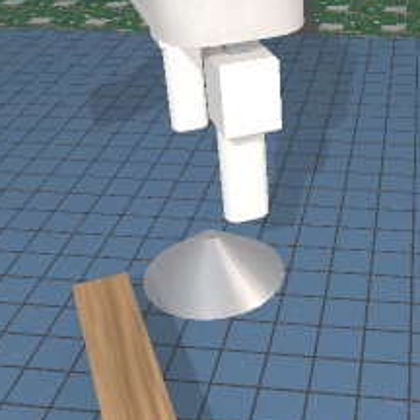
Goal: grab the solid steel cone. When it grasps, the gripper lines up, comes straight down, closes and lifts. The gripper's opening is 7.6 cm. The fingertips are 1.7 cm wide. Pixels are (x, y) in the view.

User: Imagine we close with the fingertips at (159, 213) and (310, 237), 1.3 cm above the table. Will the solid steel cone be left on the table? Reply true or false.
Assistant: true
